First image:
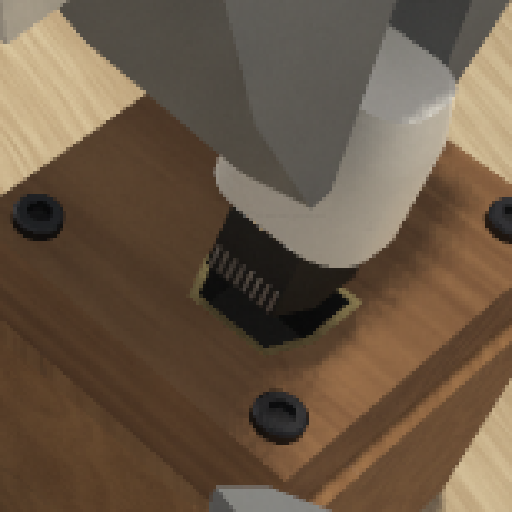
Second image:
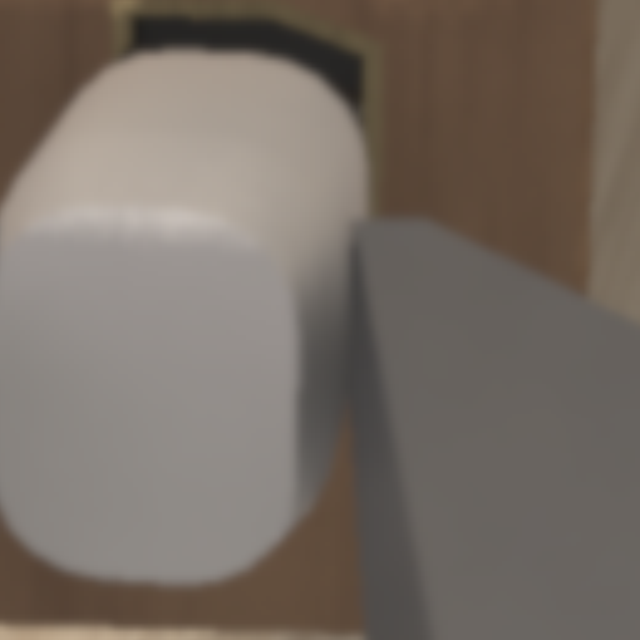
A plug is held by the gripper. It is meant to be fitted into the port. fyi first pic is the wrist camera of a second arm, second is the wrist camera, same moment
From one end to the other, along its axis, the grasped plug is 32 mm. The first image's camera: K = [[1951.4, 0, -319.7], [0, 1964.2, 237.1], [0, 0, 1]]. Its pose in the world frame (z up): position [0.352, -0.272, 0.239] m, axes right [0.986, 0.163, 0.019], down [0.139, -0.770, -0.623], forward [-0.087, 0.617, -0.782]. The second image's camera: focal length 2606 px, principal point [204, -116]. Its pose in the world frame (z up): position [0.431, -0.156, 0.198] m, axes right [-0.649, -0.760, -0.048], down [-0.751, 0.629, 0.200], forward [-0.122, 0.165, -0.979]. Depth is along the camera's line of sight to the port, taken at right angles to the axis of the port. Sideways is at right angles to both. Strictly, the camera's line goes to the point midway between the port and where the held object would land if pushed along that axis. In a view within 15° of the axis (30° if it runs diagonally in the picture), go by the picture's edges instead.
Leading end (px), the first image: [271, 266]
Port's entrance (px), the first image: [267, 292]
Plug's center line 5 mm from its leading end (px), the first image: [286, 237]
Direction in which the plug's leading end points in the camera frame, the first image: [-0.10, 0.67, 0.74]
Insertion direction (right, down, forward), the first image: [-0.02, 0.62, 0.78]
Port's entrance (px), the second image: [246, 138]
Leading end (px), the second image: [243, 173]
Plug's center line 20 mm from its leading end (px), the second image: [184, 301]
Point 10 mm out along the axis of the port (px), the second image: [240, 194]
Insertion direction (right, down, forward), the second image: [0.05, -0.20, 0.98]
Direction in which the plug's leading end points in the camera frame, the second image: [0.15, -0.19, 0.97]
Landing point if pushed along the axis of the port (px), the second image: [246, 150]
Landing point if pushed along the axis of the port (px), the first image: [262, 288]
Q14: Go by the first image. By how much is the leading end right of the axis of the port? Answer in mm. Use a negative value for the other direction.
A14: -0.6
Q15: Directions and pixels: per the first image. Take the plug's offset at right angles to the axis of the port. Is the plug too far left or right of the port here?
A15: left
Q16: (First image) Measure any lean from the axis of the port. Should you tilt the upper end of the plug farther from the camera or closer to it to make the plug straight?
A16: closer
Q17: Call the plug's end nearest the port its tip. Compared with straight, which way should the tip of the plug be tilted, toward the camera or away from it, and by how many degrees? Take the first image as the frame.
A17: Away from the camera, 6°
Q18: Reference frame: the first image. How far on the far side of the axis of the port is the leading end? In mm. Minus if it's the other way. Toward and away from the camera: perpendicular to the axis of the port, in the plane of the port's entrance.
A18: 0.3
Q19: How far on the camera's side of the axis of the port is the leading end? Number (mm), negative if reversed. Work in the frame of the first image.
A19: -0.3
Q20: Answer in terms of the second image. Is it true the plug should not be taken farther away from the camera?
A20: Yes
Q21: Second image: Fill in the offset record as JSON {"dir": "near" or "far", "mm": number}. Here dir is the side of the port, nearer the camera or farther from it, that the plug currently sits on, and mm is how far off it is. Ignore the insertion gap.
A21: {"dir": "far", "mm": 0.7}
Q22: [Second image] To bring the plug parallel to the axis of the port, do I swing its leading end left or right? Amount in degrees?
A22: 6° left
